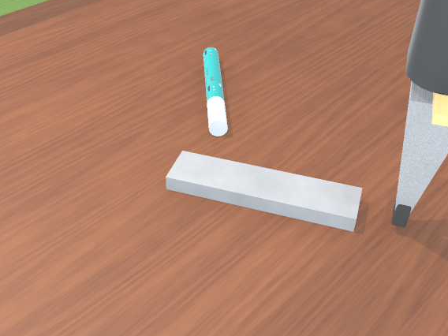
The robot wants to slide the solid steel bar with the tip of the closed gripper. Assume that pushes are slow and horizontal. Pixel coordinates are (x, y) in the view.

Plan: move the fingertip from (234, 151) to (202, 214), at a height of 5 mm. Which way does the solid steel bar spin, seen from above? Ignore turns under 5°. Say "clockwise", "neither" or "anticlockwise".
anticlockwise
